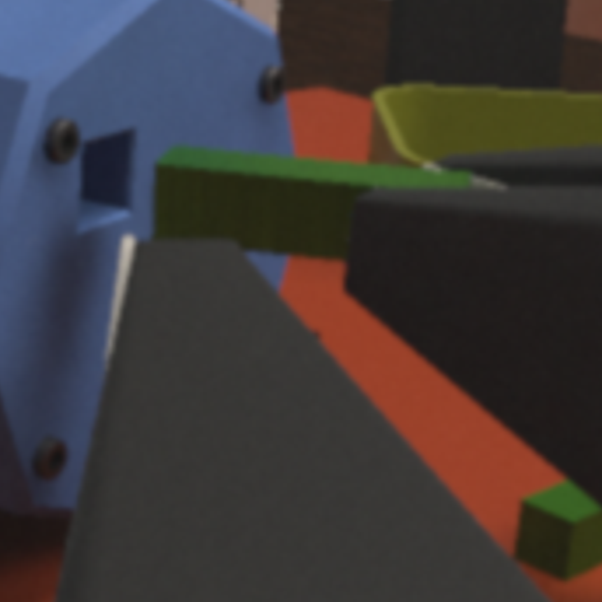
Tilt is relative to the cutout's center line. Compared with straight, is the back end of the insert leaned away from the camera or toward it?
Away from the camera
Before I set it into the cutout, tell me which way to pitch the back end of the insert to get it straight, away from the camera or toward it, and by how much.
Toward the camera by 18°
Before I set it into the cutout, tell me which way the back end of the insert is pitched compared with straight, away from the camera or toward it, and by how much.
Away from the camera by 18°
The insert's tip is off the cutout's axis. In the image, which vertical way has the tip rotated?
Down
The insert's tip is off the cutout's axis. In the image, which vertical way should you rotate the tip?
Up
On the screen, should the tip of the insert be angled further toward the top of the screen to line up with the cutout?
Yes
